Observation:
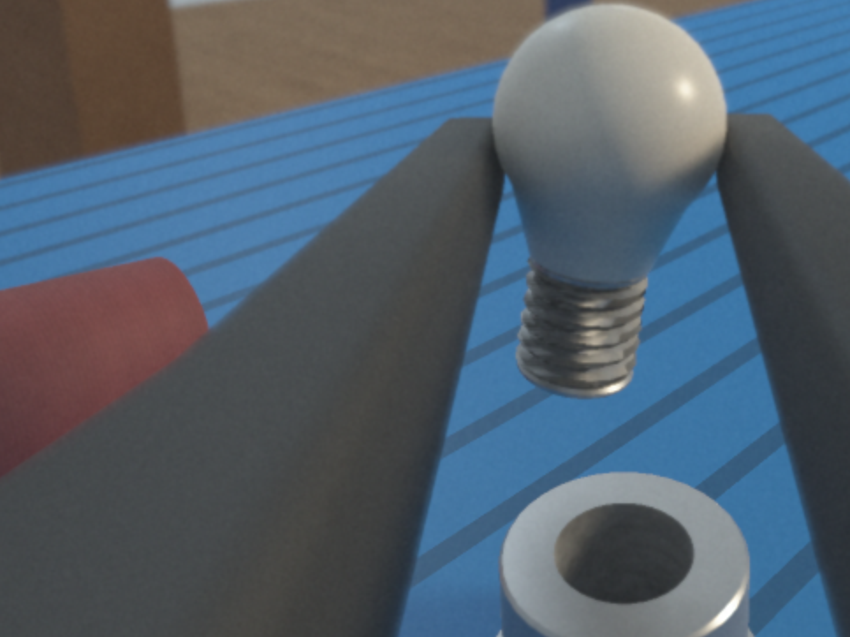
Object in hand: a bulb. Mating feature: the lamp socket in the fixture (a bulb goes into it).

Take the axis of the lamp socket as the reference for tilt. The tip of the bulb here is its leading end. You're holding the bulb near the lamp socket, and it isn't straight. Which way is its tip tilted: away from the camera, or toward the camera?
toward
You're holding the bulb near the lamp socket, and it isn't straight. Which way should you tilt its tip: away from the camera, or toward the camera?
away
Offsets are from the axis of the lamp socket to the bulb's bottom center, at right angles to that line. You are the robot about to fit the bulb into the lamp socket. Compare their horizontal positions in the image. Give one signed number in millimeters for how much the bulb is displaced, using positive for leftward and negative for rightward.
+5 mm
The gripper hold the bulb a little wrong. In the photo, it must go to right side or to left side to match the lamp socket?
Right side
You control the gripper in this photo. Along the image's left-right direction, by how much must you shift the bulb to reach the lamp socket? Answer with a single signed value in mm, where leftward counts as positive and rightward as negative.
-5 mm
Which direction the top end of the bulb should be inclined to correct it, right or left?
It should be inclined to the left.
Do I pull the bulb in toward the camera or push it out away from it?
Pull it in toward the camera, 14 mm.
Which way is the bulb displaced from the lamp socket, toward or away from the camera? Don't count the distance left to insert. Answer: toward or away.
away
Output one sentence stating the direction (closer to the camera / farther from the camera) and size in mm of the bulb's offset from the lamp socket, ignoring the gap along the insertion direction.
The bulb is 14 mm farther from the camera.
